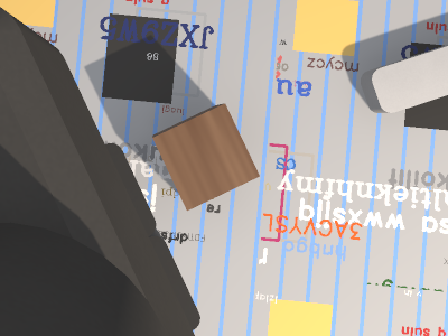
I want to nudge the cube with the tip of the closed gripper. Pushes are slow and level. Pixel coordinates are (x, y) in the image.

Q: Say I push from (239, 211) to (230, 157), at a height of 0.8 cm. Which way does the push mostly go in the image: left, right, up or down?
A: up

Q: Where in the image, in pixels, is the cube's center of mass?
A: (202, 154)

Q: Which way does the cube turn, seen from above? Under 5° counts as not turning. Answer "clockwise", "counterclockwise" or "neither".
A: counterclockwise
